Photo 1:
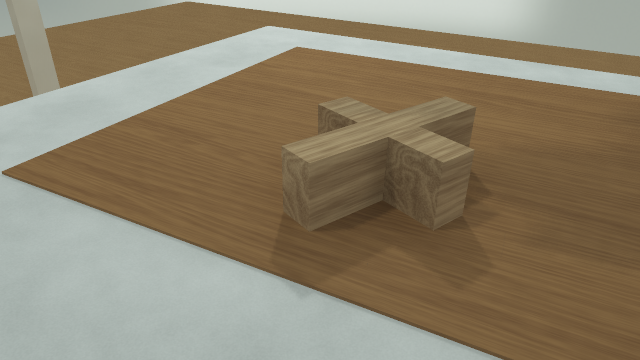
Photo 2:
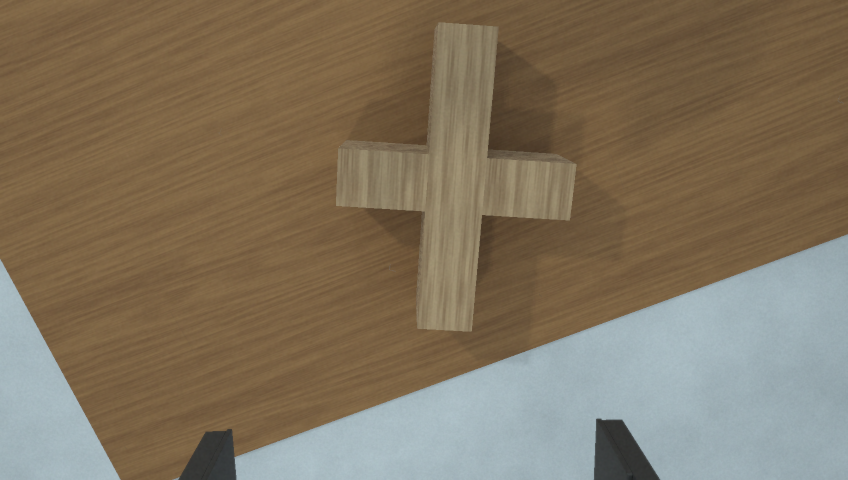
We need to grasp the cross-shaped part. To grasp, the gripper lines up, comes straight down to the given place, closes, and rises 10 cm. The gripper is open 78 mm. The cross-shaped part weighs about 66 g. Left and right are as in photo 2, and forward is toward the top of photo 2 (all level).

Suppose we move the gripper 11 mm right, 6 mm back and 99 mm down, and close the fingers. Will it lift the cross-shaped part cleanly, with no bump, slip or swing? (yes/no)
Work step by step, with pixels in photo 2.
Open fingertips: (335, 332) and (552, 326)
Their height above the table: 35 mm
Way in: clear.
Between the pads: nothing. They close 2 mm short of it.
Answer: no
